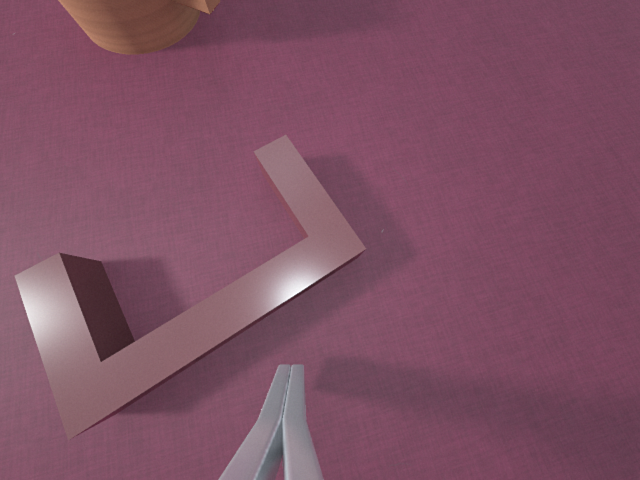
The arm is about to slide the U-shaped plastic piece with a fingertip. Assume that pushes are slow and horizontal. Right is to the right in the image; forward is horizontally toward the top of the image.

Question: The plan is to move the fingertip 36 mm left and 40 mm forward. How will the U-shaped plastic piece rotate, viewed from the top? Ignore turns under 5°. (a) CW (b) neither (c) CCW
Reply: b
